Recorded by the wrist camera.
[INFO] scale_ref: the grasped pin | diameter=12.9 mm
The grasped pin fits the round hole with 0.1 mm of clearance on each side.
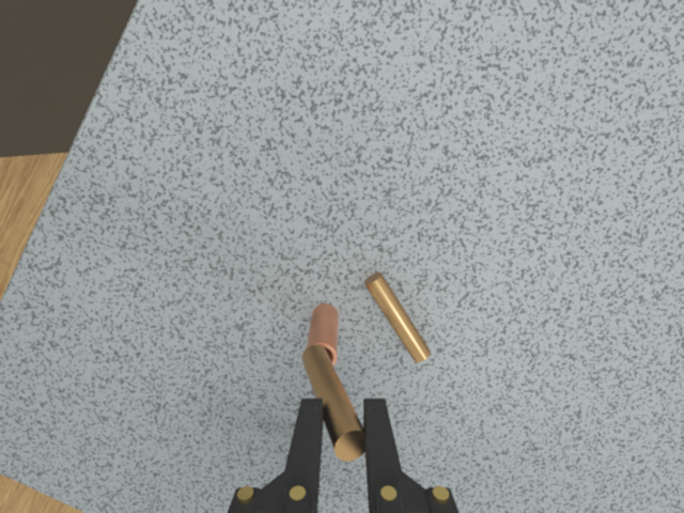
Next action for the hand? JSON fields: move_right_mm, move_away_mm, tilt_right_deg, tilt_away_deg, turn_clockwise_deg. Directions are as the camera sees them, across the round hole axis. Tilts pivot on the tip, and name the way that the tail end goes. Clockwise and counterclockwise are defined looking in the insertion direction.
{"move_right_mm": 3.4, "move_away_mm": 5.8, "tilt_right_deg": -16, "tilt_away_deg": 3, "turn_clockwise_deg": 0}
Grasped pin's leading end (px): (314, 356)
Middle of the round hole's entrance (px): (320, 358)
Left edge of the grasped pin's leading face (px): (301, 356)
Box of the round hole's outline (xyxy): [308, 347, 333, 368]
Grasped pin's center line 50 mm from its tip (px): (341, 421)
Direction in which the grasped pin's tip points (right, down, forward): [-0.28, -0.26, 0.92]
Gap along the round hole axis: 9 mm
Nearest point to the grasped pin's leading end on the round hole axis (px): (319, 367)
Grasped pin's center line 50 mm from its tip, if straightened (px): (305, 427)
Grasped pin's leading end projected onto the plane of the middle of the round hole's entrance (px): (315, 347)
